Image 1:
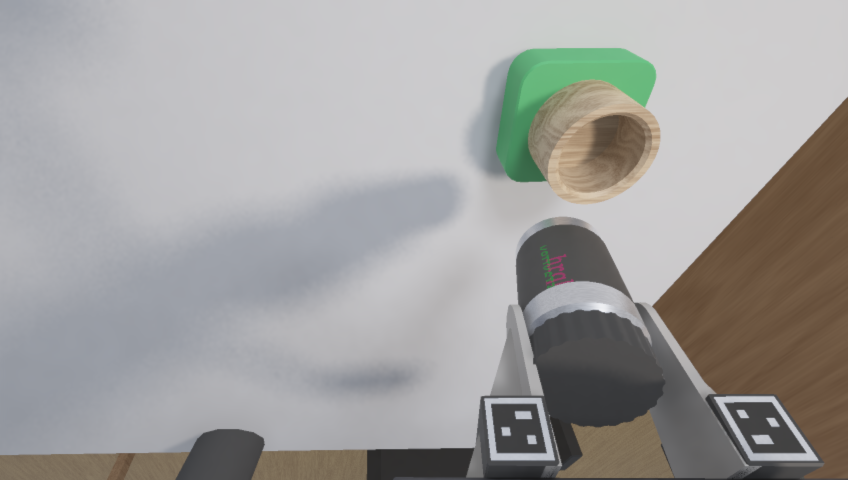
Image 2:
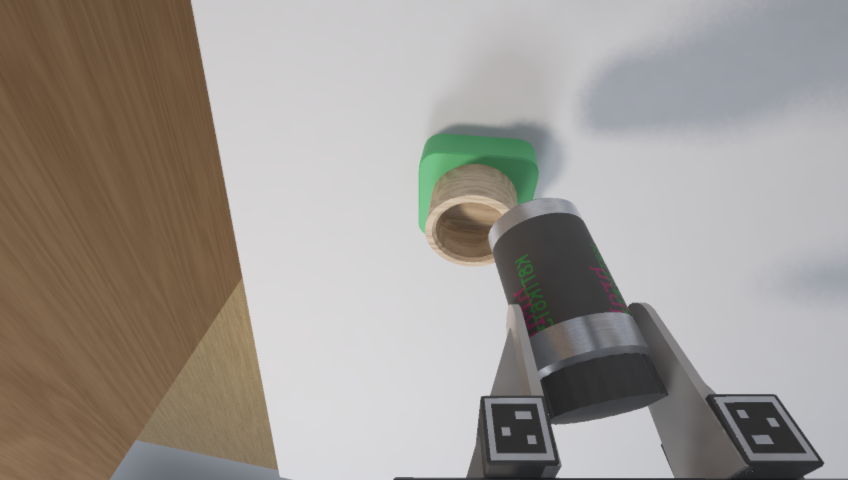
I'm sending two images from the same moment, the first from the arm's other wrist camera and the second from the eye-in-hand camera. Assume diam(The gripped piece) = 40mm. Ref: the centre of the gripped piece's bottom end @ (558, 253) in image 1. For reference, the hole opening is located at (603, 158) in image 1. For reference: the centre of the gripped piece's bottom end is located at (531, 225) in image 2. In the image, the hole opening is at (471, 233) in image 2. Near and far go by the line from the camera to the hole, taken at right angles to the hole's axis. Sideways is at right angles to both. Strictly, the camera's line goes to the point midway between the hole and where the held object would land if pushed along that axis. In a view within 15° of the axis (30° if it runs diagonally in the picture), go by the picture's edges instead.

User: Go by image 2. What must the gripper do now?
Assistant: Swing the gripped piece's back end 14° left and 14° closer to the camera, pivoting on its leading end. Shift the gripped piece 29.3 mm left and 28.7 mm farther from the camera. Then push it straight in.
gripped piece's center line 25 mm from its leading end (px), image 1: (566, 283)
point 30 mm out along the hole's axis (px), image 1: (635, 194)
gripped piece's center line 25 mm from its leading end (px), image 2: (550, 273)
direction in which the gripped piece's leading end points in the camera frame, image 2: [-0.15, -0.80, 0.58]
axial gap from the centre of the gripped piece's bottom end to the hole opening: 28.6 mm
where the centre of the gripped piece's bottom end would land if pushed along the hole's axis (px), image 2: (526, 188)
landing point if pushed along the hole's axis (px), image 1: (538, 216)
